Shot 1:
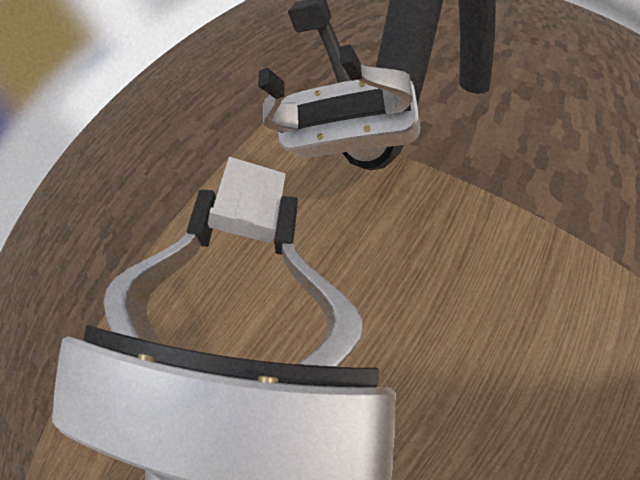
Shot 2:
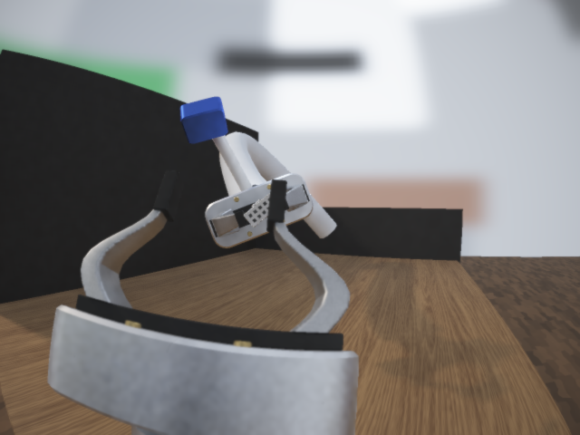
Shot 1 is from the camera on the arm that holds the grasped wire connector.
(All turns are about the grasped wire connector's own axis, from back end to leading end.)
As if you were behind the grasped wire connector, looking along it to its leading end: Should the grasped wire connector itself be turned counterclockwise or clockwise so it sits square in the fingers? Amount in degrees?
Counterclockwise, 19 degrees
